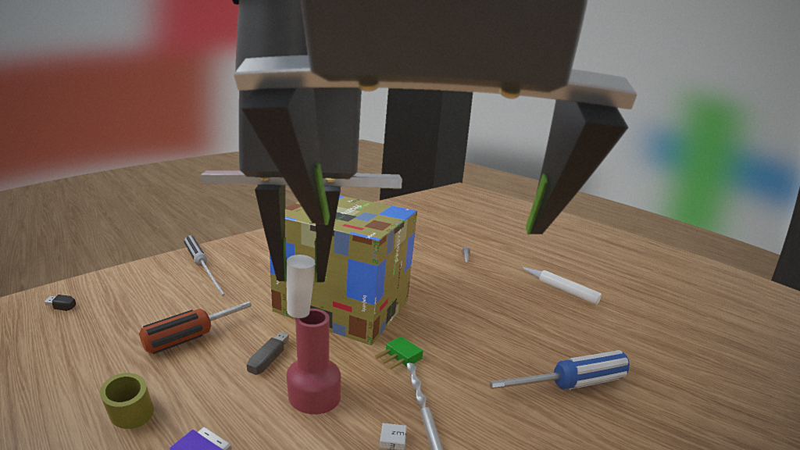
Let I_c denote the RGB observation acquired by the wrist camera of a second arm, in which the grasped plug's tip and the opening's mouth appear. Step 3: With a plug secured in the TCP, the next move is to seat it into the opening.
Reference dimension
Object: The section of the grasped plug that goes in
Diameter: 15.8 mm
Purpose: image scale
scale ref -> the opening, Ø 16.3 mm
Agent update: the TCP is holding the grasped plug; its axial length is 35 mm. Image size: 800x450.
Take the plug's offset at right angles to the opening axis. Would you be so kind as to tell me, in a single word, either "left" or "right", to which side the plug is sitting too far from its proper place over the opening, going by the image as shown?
left
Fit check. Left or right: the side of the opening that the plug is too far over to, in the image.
Left
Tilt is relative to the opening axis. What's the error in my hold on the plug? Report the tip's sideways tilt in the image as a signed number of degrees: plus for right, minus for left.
-3.6°
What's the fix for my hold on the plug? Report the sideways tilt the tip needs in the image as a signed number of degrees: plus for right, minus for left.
3.6°
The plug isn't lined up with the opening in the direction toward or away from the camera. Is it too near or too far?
Too far
